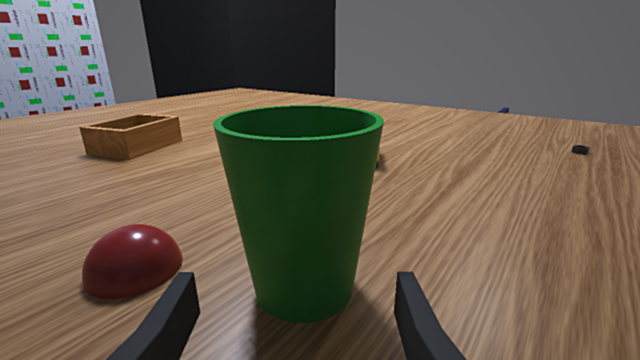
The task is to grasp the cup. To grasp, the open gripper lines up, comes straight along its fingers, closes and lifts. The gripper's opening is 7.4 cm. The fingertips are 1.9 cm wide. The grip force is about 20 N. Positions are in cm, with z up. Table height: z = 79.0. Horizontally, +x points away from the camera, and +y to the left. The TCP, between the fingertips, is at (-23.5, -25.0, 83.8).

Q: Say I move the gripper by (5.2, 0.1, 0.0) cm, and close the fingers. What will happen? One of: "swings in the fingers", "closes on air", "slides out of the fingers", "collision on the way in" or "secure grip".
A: secure grip
